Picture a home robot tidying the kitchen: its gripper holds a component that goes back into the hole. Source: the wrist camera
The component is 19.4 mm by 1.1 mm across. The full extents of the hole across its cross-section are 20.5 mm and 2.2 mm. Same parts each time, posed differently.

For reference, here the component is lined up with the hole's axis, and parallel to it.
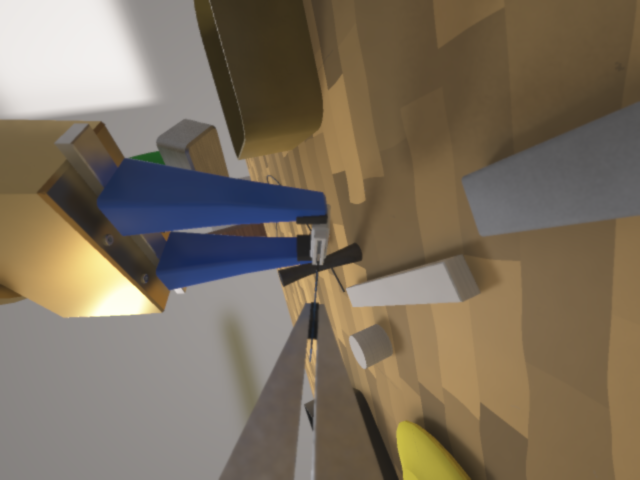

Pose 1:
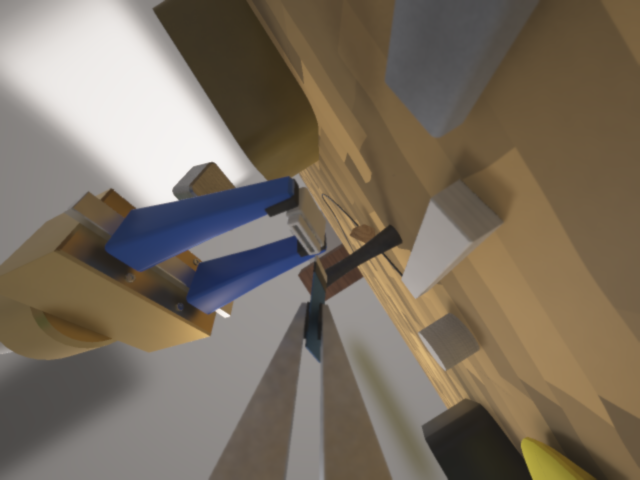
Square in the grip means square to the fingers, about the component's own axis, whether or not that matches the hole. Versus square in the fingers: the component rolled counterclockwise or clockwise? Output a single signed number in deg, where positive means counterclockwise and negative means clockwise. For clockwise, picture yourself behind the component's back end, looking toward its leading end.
19
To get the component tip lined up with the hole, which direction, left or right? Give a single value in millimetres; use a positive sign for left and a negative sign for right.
10
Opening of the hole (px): x=304, y=239
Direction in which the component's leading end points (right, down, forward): [0.08, -0.75, 0.66]

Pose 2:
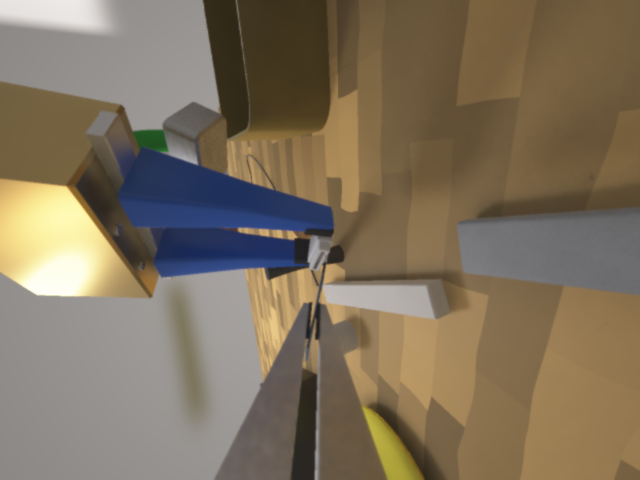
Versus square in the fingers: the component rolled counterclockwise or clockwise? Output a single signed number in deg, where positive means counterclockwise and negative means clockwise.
0
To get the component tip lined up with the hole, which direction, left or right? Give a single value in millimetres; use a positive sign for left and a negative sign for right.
4
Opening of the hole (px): x=318, y=261
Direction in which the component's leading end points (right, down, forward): [0.18, -0.76, 0.62]

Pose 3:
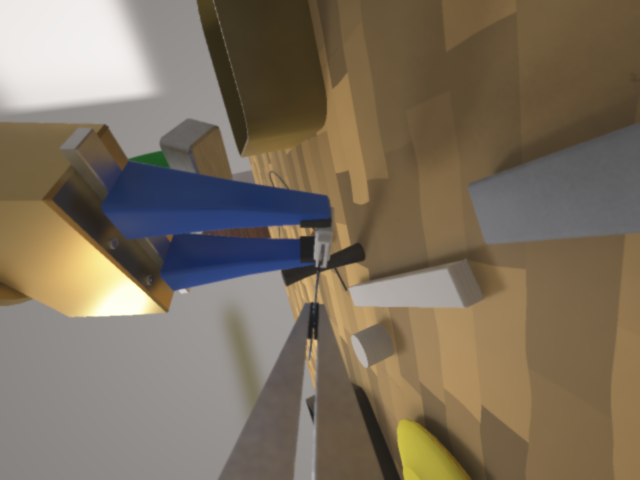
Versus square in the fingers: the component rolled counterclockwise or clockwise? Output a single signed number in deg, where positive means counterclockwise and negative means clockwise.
-1
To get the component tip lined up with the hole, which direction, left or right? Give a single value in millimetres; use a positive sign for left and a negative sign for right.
-1
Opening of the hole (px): x=322, y=255
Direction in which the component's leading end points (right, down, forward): [0.09, -0.82, 0.57]

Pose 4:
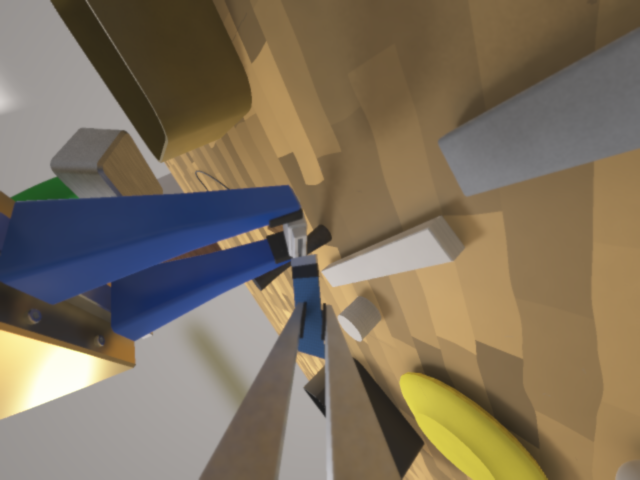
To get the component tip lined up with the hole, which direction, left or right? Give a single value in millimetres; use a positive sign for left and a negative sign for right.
1
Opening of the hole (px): x=300, y=250
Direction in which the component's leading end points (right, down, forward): [-0.09, -0.99, 0.13]

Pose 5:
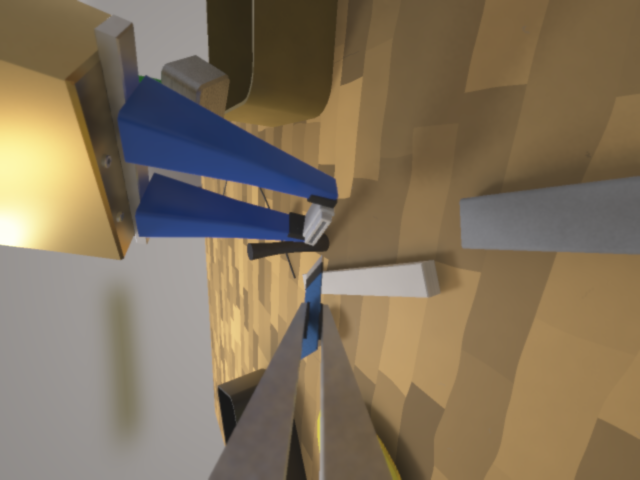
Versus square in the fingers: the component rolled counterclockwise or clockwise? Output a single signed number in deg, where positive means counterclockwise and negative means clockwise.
-21
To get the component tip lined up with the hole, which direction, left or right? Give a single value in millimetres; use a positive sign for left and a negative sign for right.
0
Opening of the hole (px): x=317, y=233
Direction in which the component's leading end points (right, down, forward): [0.06, -0.78, 0.62]

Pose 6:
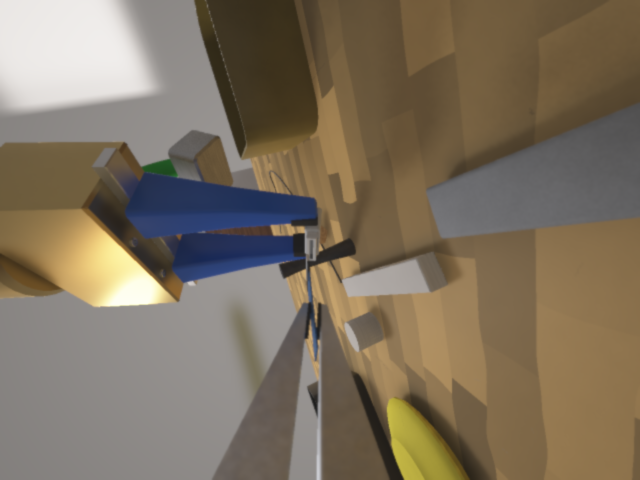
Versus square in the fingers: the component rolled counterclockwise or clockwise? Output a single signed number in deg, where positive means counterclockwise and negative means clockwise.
0
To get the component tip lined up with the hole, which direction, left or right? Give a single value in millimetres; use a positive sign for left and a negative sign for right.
-1
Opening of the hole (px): x=311, y=250
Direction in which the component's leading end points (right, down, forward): [-0.12, -0.77, 0.62]

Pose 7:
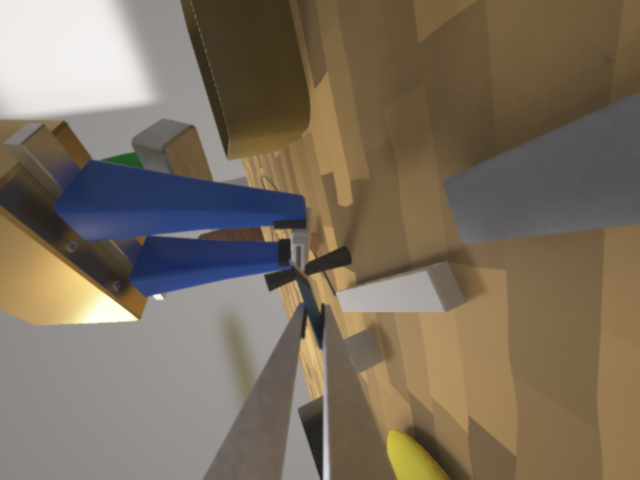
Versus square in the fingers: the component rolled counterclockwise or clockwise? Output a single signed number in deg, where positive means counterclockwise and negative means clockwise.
25
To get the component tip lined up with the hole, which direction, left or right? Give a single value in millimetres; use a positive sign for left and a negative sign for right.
0
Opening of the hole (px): x=298, y=258
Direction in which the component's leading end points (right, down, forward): [-0.33, -0.72, 0.61]
